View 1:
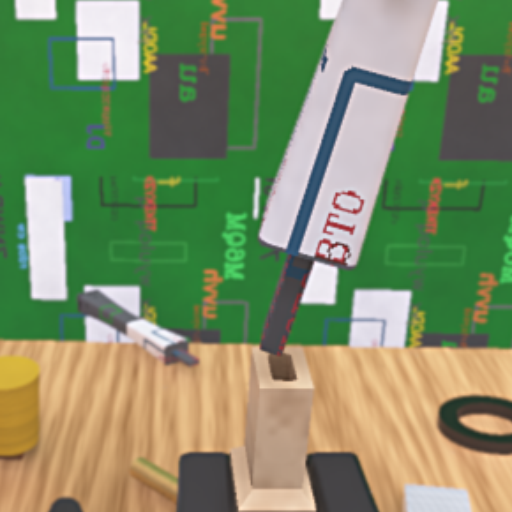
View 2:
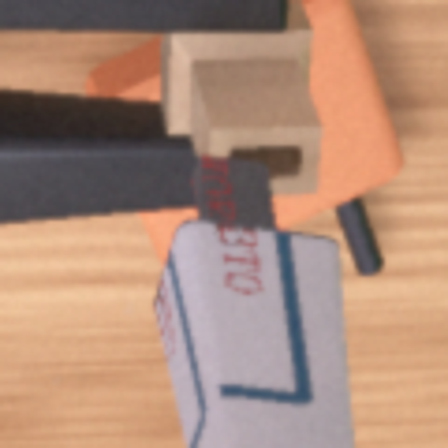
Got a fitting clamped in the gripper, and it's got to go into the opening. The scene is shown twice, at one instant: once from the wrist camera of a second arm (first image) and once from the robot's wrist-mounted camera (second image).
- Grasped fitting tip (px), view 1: (272, 341)
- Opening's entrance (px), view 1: (281, 366)
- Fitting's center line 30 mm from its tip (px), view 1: (371, 49)
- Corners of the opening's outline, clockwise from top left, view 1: (266, 353), (290, 353), (297, 380), (272, 380)
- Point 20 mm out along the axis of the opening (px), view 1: (298, 191)
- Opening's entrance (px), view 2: (264, 162)
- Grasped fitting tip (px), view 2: (229, 170)
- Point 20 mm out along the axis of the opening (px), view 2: (303, 285)
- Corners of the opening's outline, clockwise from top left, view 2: (228, 147), (302, 145), (300, 177), (227, 179)
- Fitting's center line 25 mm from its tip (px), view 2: (264, 400)
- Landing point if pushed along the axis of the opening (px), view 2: (221, 141)
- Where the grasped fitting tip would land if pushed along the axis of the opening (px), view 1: (268, 383)
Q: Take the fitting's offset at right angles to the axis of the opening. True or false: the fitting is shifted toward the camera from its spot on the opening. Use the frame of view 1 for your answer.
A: True
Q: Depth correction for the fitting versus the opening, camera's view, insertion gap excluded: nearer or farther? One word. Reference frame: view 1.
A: farther
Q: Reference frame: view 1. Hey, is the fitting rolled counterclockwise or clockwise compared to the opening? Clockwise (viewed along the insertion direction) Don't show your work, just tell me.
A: Clockwise
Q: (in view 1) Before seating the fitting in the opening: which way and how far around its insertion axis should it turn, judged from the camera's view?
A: counterclockwise 11°
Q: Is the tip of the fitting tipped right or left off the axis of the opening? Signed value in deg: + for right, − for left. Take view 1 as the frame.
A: -12
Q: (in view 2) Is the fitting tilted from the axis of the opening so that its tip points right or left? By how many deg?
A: Right, 5 degrees
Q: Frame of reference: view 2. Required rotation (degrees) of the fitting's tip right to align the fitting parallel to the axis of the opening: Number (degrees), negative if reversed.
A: -5
